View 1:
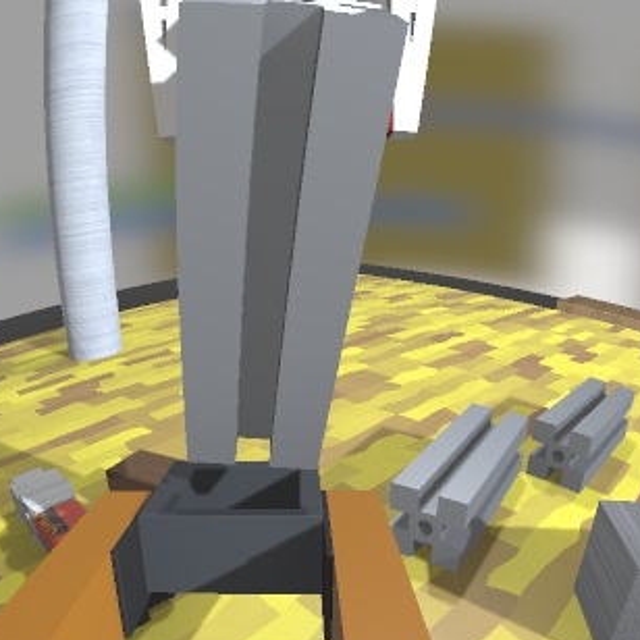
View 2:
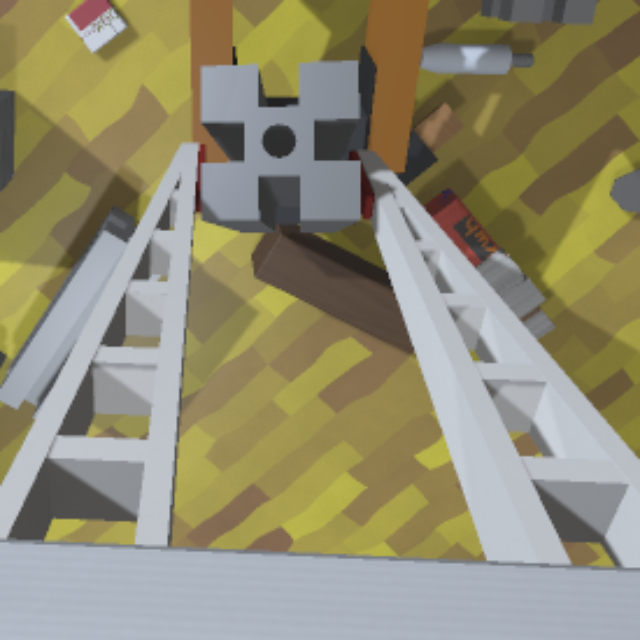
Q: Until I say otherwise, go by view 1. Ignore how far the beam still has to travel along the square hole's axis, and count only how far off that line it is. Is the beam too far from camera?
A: No

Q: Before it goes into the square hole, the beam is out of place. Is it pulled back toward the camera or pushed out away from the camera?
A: Pulled back

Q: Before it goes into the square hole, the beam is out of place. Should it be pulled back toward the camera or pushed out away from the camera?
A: Pushed out

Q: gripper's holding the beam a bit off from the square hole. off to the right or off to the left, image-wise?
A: to the right

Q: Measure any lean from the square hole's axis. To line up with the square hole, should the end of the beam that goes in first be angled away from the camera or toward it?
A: toward

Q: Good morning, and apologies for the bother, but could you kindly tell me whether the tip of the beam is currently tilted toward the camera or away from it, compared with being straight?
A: Away

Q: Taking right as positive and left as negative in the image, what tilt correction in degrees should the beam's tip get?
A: 3°
